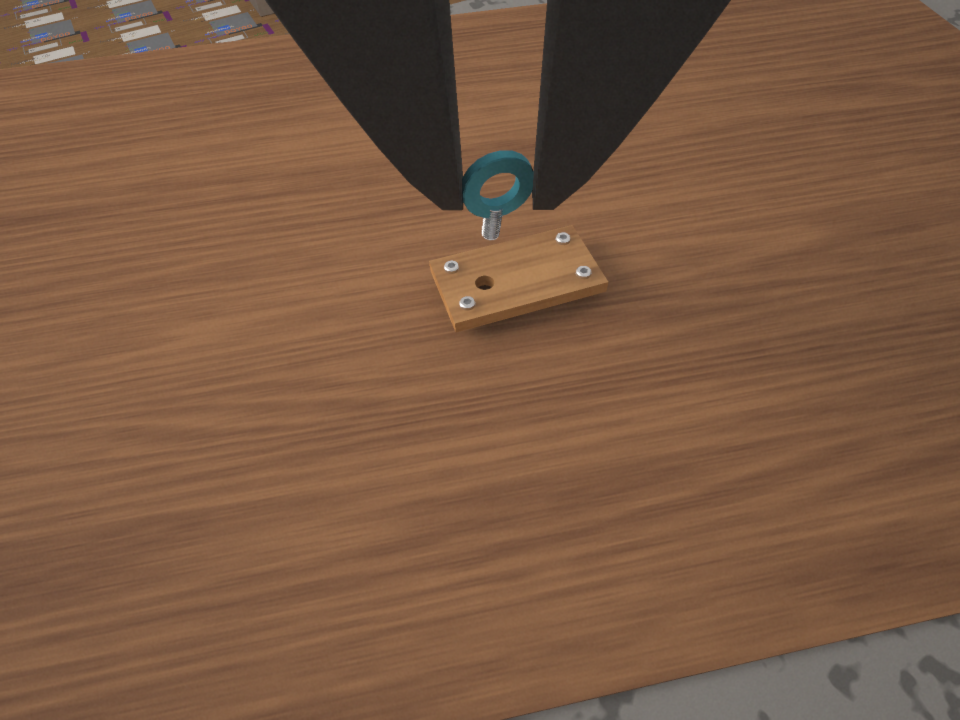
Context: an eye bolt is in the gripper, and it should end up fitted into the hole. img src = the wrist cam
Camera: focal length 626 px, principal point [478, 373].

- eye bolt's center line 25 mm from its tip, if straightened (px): [489, 155]
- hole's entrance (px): [484, 282]
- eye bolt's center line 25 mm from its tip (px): [502, 159]
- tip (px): [490, 234]

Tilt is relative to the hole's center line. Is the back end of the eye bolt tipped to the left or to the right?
right

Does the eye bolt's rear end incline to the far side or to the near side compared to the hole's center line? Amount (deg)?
near side, 3 deg
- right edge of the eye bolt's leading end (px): [499, 235]
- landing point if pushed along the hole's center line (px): [490, 276]
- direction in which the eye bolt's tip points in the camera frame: [-0.10, 0.54, 0.83]

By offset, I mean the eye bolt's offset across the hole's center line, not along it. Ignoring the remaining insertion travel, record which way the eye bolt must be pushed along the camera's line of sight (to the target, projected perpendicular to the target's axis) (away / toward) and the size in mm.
Toward, 2.5 mm

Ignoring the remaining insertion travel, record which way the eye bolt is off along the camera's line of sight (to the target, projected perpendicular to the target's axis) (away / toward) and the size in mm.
Away, 2.5 mm
